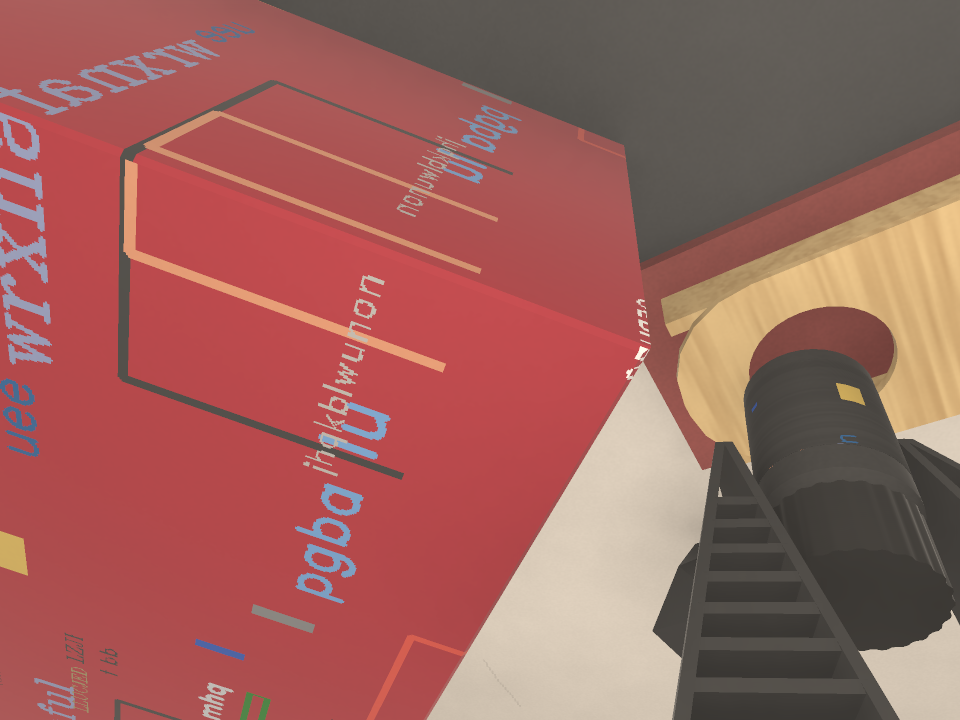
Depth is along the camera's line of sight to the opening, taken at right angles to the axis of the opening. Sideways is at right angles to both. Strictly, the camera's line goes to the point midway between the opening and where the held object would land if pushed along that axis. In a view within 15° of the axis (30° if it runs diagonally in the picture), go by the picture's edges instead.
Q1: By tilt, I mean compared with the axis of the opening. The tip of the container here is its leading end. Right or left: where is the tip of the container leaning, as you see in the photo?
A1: right
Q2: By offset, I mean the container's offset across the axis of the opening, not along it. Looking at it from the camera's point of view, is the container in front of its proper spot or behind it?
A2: behind
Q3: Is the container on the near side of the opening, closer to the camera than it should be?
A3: No
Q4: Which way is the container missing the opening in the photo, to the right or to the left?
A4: It's missing it to the left.
